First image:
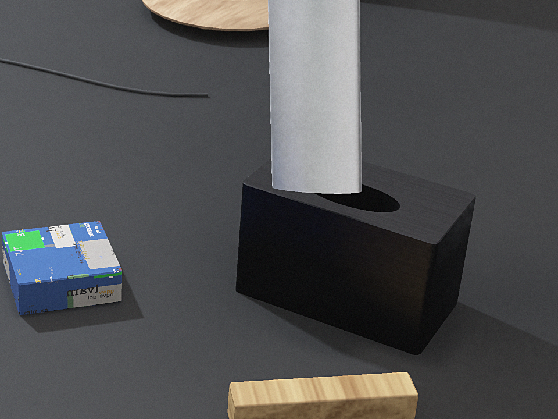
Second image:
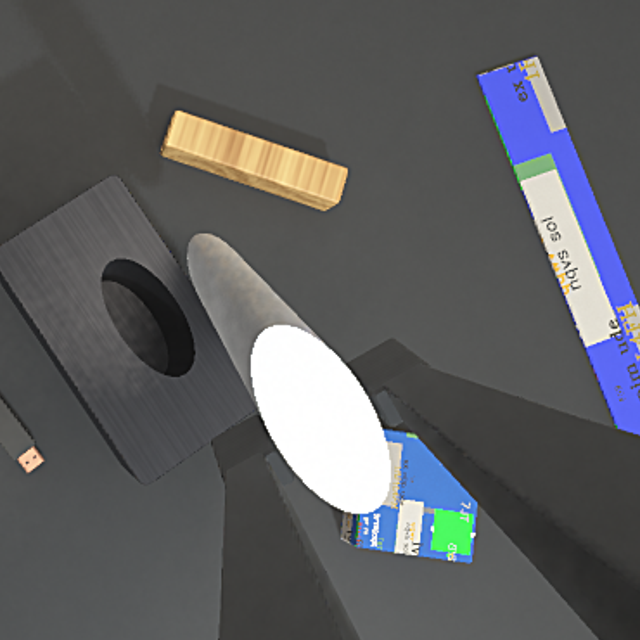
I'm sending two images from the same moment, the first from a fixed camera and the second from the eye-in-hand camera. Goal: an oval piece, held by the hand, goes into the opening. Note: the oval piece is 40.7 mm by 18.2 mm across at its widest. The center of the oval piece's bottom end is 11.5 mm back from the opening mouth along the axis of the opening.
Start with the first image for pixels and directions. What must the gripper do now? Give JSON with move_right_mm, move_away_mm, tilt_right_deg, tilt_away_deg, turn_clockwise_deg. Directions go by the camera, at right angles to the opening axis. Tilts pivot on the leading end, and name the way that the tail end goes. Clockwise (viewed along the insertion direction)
{"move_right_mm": 15.3, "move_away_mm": 20.2, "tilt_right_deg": 7, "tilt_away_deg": -19, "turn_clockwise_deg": -2}
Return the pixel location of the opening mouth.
[351, 194]
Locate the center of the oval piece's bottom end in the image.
[316, 189]
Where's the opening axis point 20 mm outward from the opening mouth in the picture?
[356, 153]
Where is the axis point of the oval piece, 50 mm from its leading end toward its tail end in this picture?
[314, 68]
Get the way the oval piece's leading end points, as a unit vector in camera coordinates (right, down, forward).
[0.02, 0.98, 0.18]
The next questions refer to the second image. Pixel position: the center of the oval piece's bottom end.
[227, 289]
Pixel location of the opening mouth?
[148, 317]
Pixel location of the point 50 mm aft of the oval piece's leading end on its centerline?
[256, 330]
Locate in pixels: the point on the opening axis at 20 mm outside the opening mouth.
[156, 311]
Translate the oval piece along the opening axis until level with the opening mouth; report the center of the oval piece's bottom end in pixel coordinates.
[219, 293]
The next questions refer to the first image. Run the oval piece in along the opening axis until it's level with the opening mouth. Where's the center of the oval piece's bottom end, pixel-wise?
[313, 213]
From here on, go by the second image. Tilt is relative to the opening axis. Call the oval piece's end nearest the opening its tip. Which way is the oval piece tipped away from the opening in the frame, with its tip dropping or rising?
rising
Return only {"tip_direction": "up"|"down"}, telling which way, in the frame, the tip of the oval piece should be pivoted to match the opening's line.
{"tip_direction": "down"}
